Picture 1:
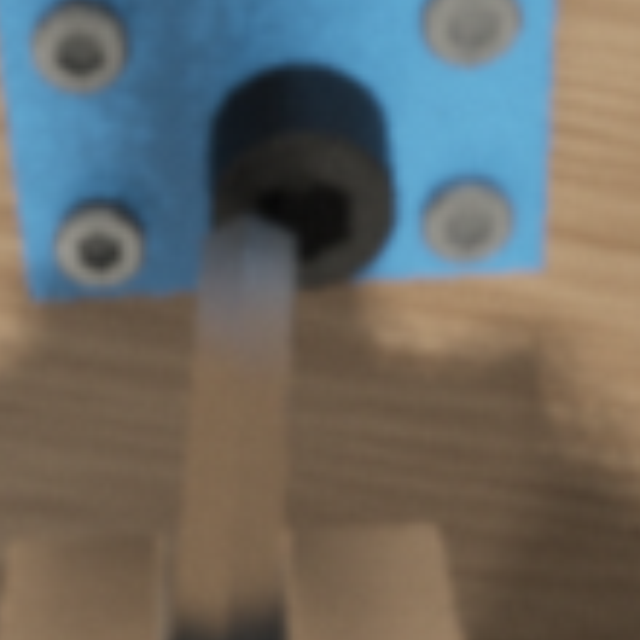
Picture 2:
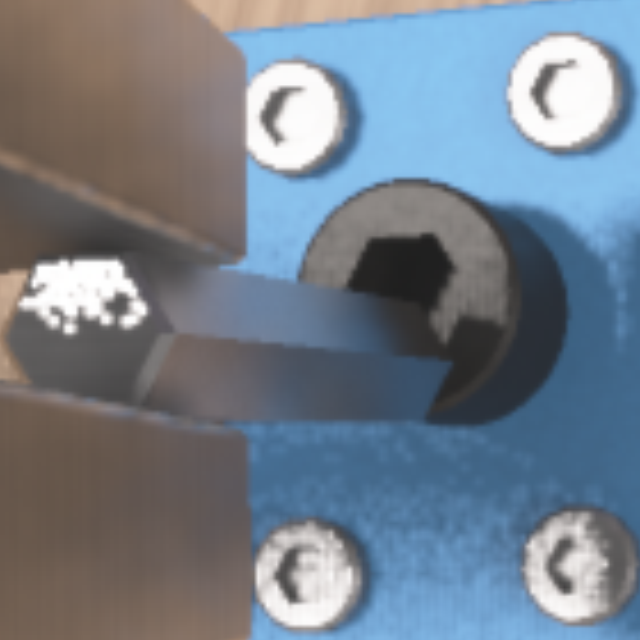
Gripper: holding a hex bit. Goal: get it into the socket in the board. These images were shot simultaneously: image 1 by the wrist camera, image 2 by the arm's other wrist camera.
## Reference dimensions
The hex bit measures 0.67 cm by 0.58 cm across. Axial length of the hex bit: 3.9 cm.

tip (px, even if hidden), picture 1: [248, 252]
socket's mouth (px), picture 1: [304, 218]
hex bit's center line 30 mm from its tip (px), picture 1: [231, 600]
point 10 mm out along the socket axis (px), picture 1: [311, 311]
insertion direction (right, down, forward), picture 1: [0.02, -0.68, 0.73]
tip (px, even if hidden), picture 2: [390, 363]
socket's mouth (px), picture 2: [403, 297]
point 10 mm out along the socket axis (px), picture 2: [331, 273]
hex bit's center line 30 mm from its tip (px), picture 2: [176, 344]
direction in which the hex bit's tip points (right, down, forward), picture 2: [0.21, -0.08, 0.98]
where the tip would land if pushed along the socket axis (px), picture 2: [410, 368]
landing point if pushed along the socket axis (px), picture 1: [247, 225]
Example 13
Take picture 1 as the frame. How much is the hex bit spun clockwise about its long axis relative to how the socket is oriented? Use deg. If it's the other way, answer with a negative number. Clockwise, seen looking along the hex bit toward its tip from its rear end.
1
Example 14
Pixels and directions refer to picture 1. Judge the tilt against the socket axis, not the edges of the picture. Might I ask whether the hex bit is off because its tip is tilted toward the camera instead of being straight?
Yes
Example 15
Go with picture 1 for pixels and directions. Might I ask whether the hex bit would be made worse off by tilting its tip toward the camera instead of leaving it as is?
Yes
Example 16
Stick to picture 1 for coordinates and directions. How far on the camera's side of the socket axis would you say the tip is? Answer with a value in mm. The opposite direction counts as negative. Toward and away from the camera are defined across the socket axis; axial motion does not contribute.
-0.2
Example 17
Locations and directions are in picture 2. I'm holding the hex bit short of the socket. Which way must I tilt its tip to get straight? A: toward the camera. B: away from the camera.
A
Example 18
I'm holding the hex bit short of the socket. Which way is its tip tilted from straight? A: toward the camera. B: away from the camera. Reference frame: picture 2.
B
